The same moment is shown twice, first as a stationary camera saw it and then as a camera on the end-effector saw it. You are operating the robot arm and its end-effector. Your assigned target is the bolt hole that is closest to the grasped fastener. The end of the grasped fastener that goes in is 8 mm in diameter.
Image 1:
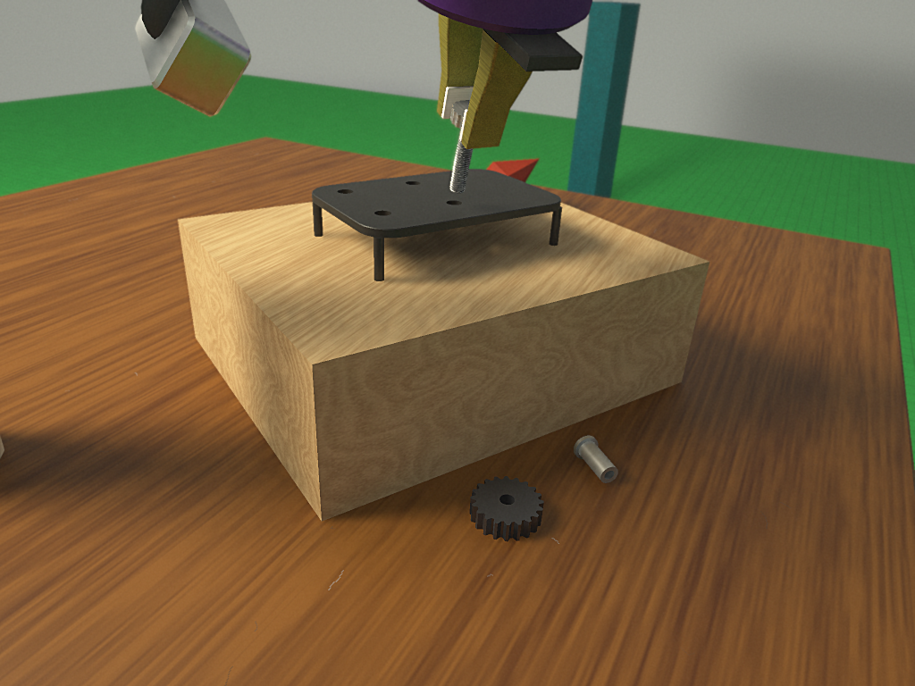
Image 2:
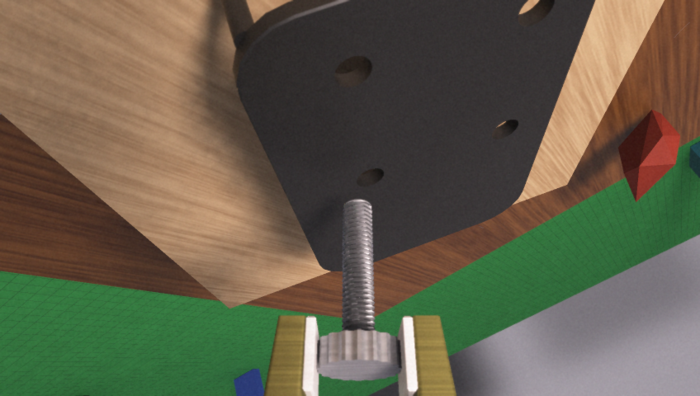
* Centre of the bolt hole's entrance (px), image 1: (454, 202)
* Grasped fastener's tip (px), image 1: (457, 189)
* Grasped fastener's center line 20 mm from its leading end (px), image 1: (463, 154)
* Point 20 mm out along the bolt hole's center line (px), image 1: (455, 164)
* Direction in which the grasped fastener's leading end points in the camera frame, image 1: [-0.17, 0.69, 0.70]
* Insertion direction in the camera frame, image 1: [-0.05, 0.88, 0.47]
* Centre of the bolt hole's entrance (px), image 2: (370, 177)
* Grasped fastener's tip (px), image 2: (357, 206)
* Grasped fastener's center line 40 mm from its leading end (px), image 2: (358, 356)
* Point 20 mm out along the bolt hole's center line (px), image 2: (395, 236)
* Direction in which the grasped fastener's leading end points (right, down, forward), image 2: [0.00, -0.83, 0.55]
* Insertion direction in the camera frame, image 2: [-0.32, -0.80, 0.50]
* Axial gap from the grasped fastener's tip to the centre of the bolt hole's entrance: 9.2 mm
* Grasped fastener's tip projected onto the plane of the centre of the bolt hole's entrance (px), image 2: (346, 179)
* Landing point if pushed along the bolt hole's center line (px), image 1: (456, 207)

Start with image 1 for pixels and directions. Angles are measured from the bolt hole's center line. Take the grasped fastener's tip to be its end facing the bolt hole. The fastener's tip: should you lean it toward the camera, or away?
toward

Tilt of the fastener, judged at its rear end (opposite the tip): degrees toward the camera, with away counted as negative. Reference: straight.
17.3°

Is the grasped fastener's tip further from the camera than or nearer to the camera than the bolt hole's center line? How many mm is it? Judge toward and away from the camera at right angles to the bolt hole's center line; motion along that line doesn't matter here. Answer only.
Nearer, 7.5 mm

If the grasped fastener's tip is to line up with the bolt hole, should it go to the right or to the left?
Left

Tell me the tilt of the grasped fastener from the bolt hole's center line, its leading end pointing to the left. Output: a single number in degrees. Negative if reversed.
7.2
